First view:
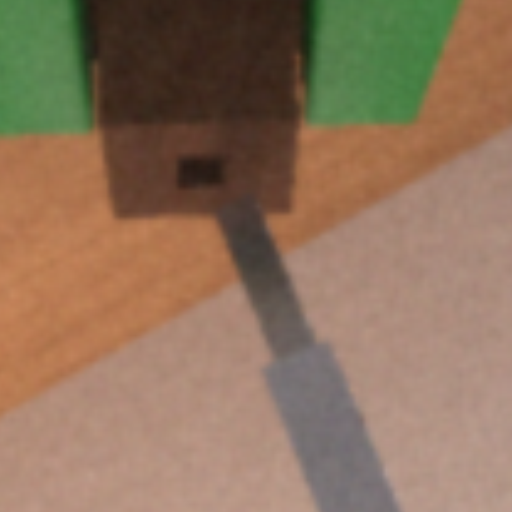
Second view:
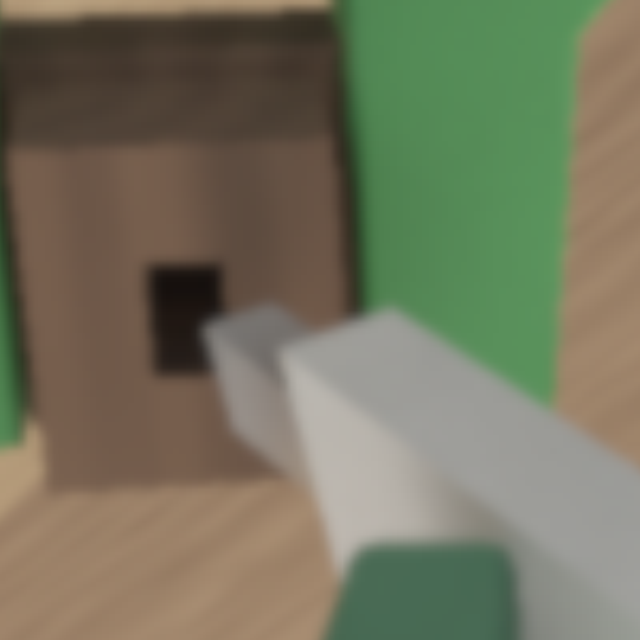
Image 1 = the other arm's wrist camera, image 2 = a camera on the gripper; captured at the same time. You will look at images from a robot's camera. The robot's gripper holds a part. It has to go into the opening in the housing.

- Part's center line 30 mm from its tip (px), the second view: [536, 586]
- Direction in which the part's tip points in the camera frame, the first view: [-0.36, -0.86, 0.36]
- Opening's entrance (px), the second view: [187, 320]
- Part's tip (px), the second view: [251, 364]
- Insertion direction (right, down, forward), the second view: [-0.19, -0.42, 0.89]
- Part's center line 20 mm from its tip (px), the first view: [336, 448]
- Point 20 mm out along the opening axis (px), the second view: [192, 458]
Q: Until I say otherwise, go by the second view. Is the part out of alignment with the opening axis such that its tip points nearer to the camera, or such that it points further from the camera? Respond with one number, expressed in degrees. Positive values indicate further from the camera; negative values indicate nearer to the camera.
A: -1.1
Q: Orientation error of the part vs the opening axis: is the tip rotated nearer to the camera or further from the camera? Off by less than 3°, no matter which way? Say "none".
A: none
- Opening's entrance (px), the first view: [201, 172]
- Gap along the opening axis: 2.7 mm
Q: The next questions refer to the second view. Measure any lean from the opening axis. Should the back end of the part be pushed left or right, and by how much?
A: Left, 18.9°
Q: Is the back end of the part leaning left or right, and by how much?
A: Right, 18.9°
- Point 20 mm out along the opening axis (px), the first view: [209, 423]
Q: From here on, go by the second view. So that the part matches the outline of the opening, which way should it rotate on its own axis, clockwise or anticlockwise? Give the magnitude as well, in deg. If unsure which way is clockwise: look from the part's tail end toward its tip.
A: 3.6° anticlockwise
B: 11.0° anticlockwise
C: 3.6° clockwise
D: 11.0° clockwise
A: D
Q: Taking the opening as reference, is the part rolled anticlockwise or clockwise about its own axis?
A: Anticlockwise
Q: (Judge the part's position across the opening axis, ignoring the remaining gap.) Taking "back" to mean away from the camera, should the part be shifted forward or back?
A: forward
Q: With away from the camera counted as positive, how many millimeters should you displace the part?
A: -1.5 mm
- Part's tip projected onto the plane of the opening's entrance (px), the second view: [249, 348]
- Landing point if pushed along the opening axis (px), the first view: [236, 179]
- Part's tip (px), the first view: [238, 211]
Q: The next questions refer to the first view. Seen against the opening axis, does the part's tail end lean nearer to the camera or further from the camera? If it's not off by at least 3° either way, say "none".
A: none
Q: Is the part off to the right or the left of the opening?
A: It's off to the right.
